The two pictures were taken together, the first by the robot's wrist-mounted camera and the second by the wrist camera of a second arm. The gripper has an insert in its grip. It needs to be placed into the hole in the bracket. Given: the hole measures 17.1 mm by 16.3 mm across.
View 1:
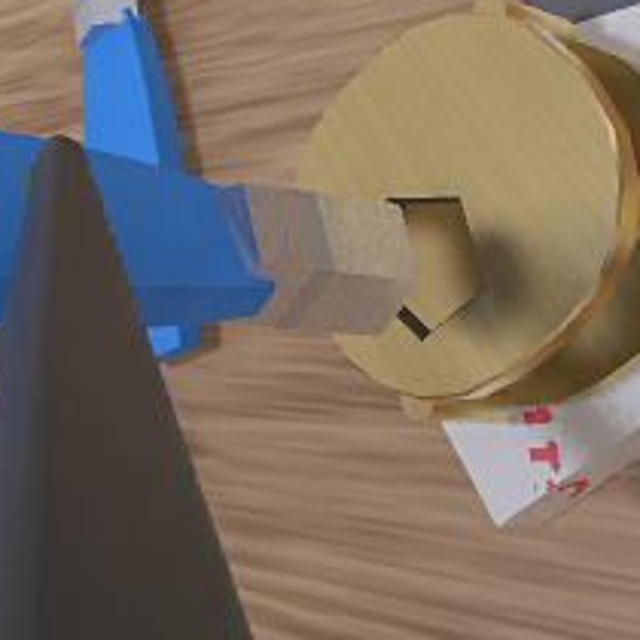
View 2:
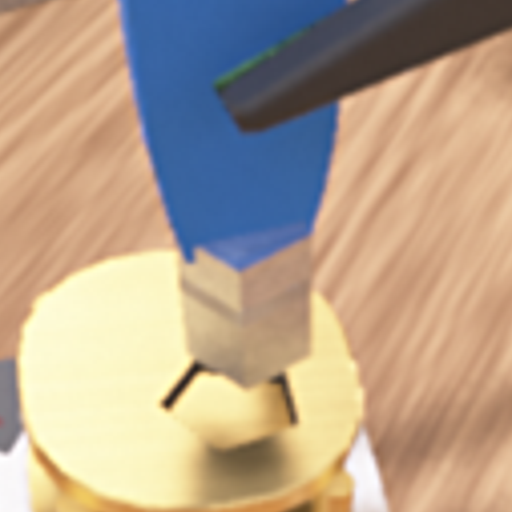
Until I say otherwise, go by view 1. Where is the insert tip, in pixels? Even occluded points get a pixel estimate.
(378, 265)

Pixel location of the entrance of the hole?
(421, 260)

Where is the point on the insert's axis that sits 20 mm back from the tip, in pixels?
(235, 249)

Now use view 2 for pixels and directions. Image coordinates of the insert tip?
(249, 342)

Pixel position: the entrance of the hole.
(232, 398)

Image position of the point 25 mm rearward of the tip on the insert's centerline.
(242, 199)

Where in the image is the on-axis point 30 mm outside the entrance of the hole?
(240, 207)

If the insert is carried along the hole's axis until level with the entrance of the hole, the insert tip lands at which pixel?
(246, 397)

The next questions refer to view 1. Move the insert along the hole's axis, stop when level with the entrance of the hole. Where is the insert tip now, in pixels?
(429, 273)

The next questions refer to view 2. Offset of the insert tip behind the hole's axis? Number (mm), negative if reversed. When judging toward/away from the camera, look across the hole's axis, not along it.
0.3

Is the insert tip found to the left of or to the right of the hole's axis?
Right

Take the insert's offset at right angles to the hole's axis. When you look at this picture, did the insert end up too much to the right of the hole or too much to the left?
right

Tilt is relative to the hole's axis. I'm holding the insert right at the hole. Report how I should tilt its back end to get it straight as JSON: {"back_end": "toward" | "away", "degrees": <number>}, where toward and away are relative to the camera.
{"back_end": "away", "degrees": 9}

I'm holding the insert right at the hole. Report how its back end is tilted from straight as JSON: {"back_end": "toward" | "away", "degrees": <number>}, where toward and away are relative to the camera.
{"back_end": "toward", "degrees": 9}

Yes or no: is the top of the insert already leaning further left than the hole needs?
yes

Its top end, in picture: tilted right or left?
left
